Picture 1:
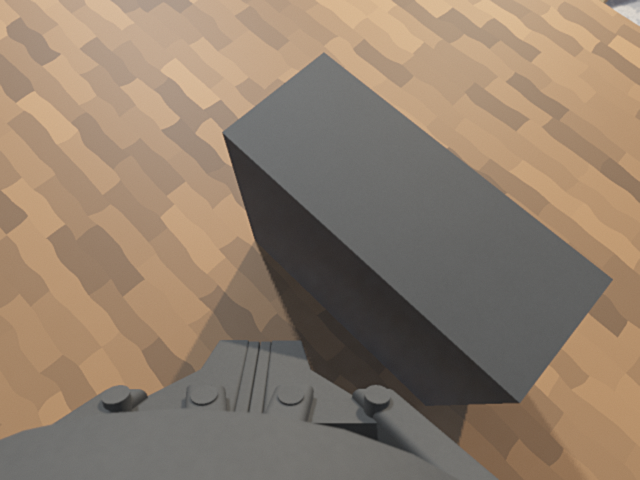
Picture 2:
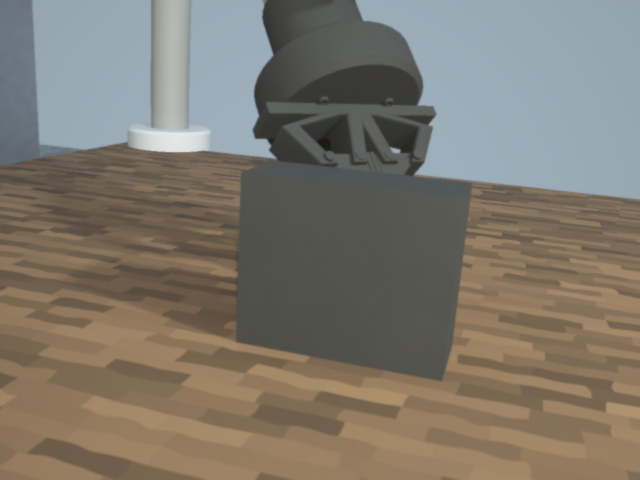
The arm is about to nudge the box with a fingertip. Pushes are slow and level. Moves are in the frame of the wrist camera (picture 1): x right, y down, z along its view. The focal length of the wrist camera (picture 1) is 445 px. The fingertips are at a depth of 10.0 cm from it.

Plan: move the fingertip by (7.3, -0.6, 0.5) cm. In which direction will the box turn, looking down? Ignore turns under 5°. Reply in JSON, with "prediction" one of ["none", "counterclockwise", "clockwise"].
{"prediction": "counterclockwise"}
